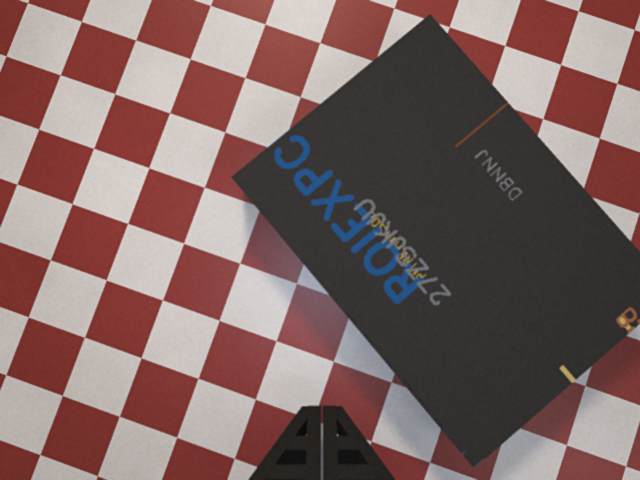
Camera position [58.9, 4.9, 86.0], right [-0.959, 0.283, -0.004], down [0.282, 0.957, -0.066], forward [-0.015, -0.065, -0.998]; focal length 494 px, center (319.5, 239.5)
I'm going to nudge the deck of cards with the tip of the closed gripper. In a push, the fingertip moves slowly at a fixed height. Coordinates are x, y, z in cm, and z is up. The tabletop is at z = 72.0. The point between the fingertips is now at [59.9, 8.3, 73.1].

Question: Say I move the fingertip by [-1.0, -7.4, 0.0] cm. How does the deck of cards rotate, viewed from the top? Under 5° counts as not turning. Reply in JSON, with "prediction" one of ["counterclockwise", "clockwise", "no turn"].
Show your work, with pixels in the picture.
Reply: The push goes from [321, 412] to [281, 129].
In the picture, it goes mostly up.
The center of mass is at [442, 237].
The push's line passes left of the center of mass.
Pushing up, left of the center of mass, turns it clockwise.
Answer: {"prediction": "clockwise"}

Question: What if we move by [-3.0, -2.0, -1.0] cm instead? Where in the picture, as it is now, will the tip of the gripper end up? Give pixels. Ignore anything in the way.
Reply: [404, 300]

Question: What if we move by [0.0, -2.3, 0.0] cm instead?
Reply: [296, 323]

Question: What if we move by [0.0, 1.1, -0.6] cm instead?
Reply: [333, 447]

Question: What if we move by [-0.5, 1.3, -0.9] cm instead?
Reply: [353, 446]

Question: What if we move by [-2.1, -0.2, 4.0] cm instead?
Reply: [431, 433]

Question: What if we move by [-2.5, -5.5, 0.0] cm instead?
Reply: [354, 179]

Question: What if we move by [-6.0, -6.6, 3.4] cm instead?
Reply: [516, 45]
